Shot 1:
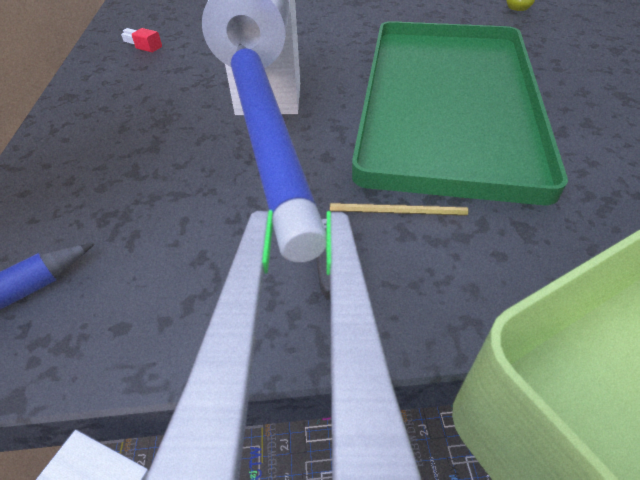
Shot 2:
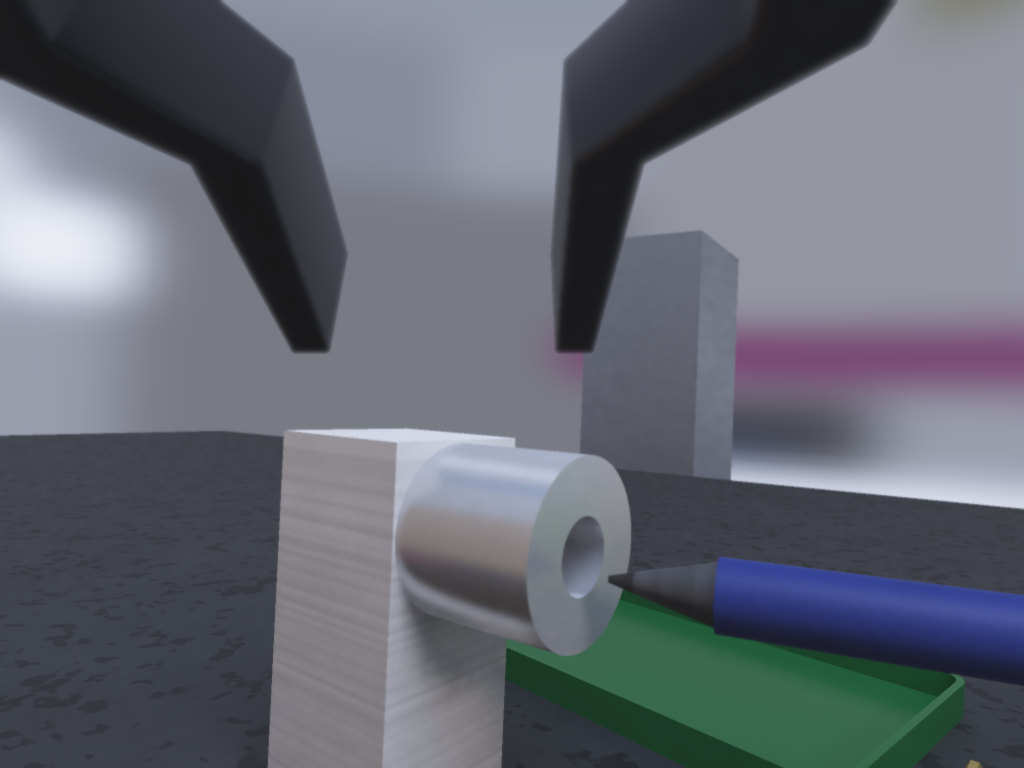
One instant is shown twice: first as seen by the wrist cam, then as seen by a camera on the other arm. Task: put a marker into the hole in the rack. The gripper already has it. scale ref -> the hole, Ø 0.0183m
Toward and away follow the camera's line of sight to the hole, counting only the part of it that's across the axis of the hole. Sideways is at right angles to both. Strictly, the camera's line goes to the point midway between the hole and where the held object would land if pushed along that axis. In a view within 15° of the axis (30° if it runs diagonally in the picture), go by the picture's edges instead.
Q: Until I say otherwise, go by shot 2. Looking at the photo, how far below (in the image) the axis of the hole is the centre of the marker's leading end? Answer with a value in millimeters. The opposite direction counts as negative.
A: 3.6

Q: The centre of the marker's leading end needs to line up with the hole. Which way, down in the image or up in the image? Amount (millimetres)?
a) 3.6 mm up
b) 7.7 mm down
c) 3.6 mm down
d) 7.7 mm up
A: a

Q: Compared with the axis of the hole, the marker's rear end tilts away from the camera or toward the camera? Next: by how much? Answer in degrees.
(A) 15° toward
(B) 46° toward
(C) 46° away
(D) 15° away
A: D

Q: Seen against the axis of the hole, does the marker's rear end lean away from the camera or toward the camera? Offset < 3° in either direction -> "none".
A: away

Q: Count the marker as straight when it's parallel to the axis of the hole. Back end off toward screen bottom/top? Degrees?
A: Toward screen top, 4°
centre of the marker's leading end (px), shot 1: (240, 44)
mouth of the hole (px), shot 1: (243, 32)
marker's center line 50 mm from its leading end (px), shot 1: (254, 90)
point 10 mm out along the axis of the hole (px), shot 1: (241, 40)
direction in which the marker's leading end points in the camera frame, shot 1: [-0.26, -0.71, 0.65]
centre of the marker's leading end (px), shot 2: (608, 579)
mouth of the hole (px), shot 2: (583, 556)
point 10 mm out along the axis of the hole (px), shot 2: (623, 564)
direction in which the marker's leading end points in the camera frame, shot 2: [-0.93, -0.04, 0.38]
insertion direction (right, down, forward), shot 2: [-0.79, -0.02, 0.61]
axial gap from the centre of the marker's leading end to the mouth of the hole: 7.3 mm
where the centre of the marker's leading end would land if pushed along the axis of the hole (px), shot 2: (579, 572)
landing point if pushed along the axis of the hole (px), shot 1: (241, 39)
